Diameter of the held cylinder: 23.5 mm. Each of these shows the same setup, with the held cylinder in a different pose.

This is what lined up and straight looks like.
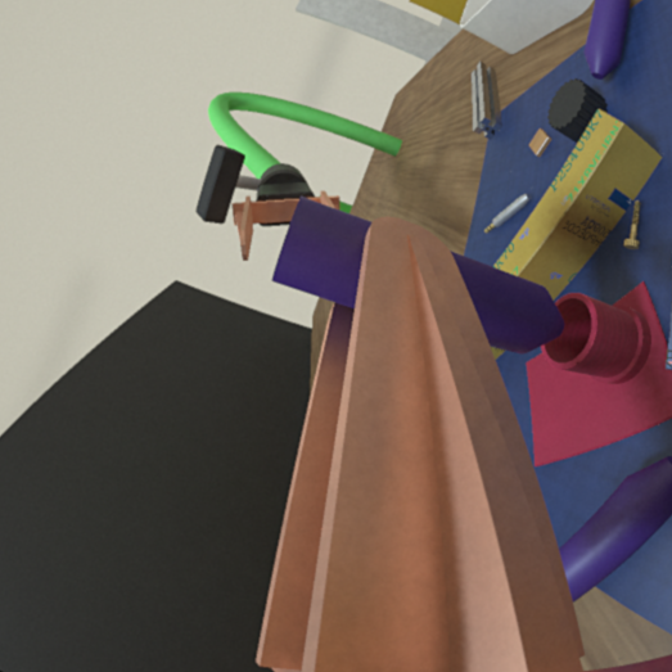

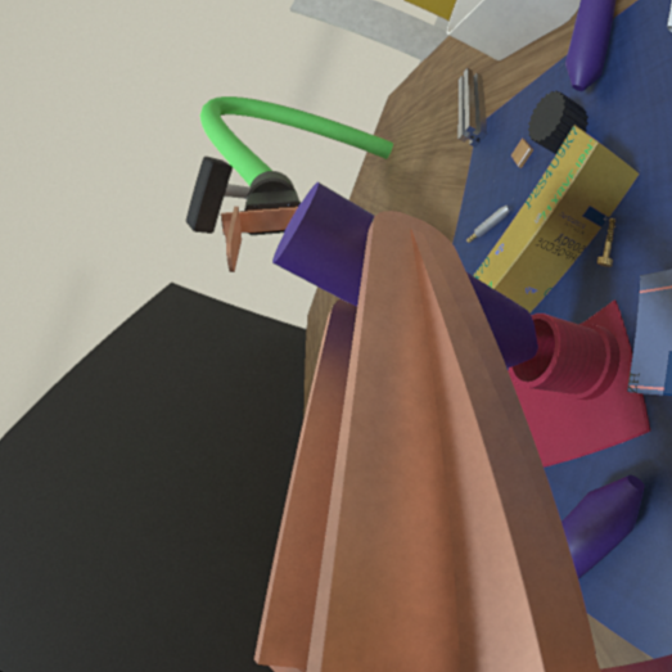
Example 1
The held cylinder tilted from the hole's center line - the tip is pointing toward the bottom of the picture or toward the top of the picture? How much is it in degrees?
9° down

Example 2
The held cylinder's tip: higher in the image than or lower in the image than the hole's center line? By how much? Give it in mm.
0.0 mm

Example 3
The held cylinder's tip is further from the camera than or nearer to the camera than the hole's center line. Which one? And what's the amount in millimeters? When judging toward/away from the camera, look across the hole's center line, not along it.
0.1 mm further
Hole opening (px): [531, 350]

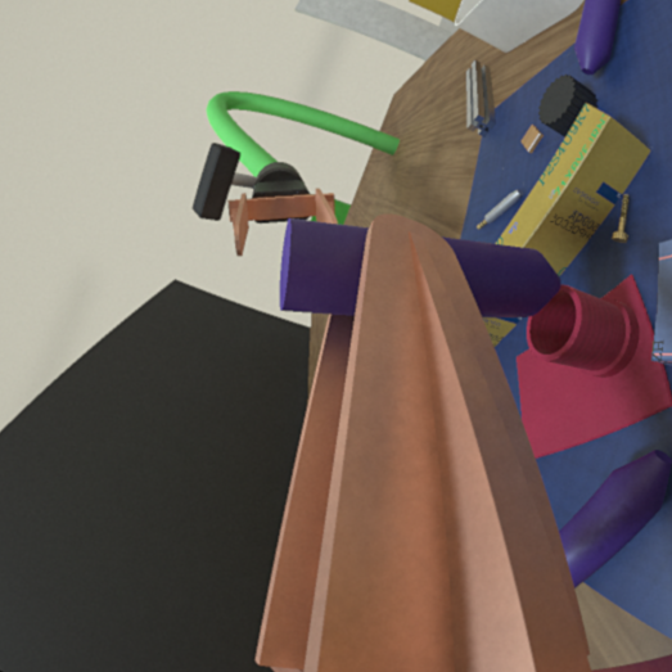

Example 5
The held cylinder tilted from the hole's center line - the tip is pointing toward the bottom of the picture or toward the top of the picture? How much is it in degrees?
12° up

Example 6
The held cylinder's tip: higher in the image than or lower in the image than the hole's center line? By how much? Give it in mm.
13.1 mm higher

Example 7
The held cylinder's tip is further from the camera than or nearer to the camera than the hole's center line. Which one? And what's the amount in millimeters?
4.7 mm further
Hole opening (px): [551, 321]

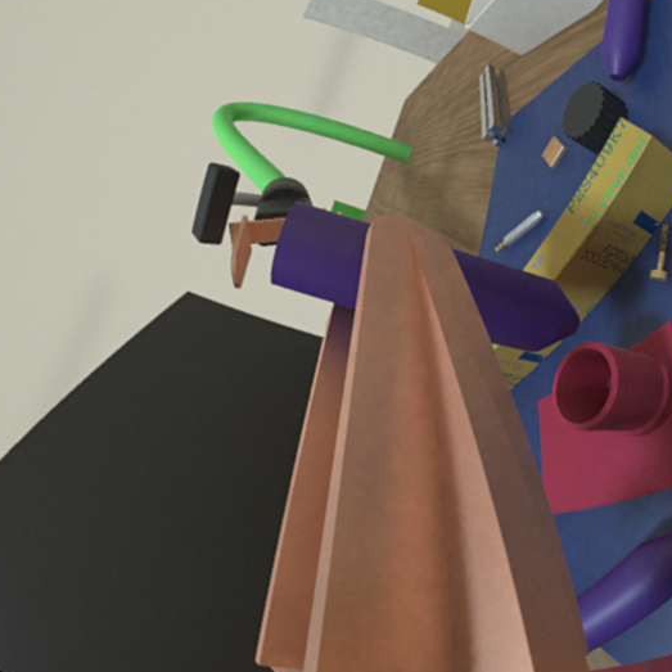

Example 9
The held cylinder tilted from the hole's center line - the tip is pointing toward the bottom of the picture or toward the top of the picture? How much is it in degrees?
1° up

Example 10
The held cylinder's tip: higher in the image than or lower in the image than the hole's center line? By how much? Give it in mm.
18.5 mm higher

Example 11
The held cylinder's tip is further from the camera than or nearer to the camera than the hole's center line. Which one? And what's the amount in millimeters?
10.3 mm further
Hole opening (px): [582, 385]

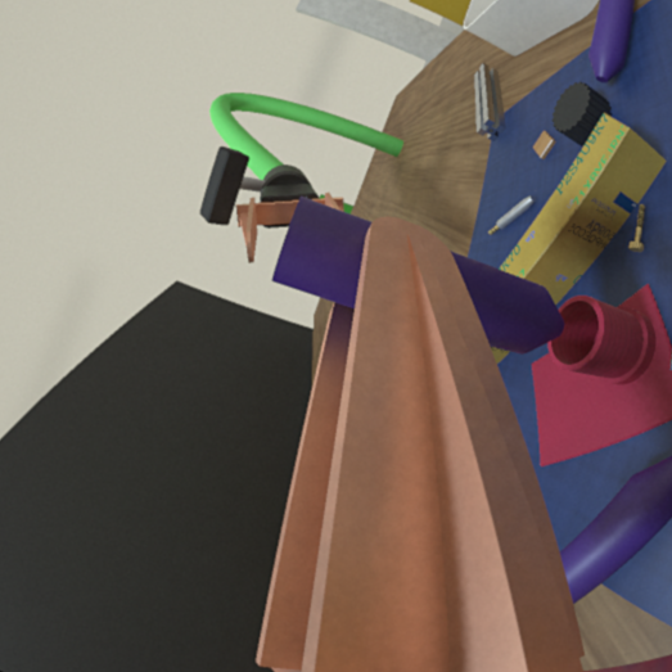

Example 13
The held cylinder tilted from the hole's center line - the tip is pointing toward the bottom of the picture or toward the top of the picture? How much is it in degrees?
0°

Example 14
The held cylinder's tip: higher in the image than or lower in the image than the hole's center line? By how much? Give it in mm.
0.0 mm

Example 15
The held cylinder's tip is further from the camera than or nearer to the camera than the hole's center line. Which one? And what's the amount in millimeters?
0.0 mm
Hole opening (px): [573, 332]

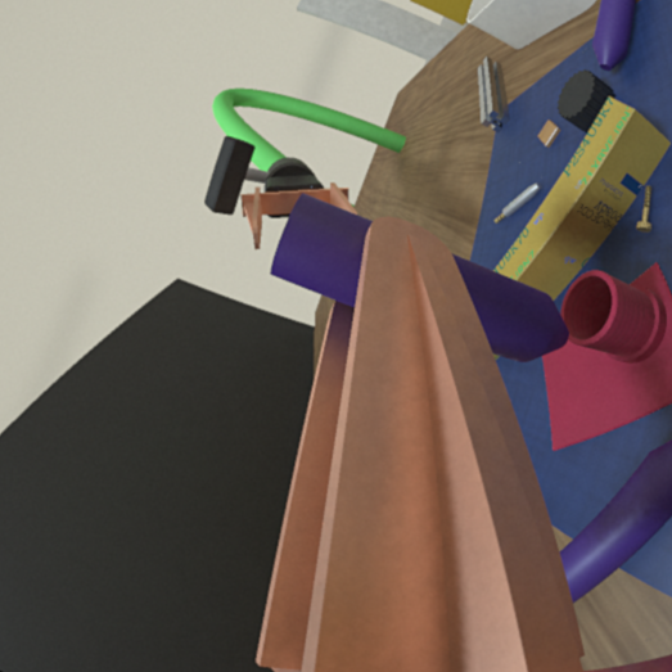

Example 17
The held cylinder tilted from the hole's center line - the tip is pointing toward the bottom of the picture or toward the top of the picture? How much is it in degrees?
2° down

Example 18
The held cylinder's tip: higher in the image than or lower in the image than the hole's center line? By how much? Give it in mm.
12.7 mm lower

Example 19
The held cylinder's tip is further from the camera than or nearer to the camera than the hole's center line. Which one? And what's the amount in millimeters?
3.3 mm nearer
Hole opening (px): [586, 307]

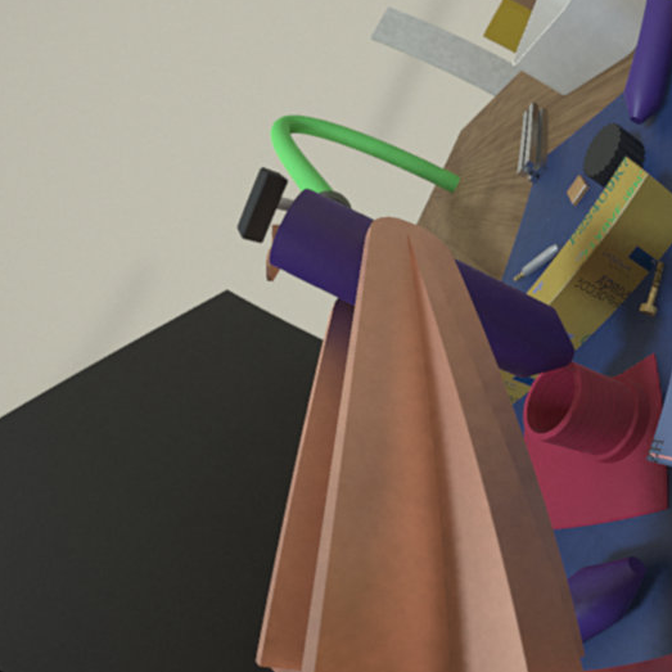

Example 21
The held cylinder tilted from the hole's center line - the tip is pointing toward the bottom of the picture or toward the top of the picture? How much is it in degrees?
0°

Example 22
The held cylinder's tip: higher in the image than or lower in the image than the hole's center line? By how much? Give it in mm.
14.9 mm higher
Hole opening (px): [549, 398]

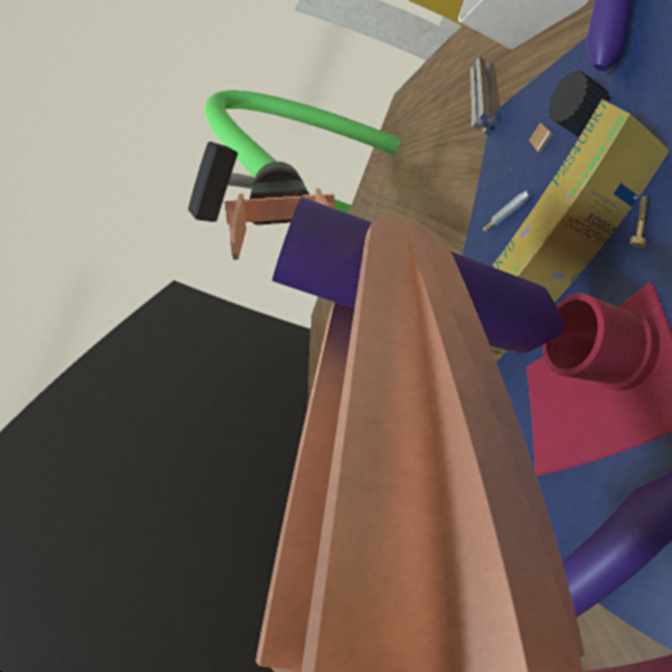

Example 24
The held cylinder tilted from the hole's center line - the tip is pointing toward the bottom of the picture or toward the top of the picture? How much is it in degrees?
0°

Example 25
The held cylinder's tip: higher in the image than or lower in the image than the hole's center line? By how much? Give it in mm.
0.9 mm higher

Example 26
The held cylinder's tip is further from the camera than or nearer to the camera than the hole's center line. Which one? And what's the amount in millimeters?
7.6 mm further
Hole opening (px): [570, 334]
